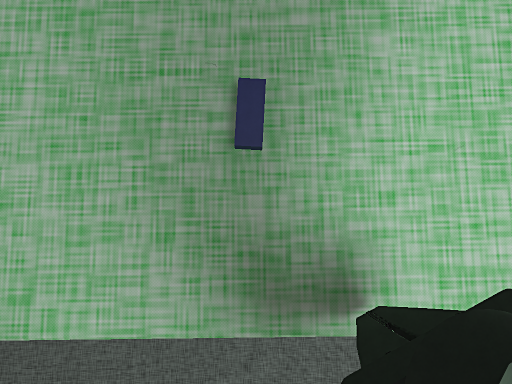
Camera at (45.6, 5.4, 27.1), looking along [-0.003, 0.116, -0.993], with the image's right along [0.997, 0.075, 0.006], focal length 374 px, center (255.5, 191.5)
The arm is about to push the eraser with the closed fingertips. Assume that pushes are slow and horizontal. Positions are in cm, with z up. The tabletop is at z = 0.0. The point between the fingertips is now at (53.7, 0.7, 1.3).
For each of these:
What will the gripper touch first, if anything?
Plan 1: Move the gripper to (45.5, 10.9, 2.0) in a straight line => Nothing
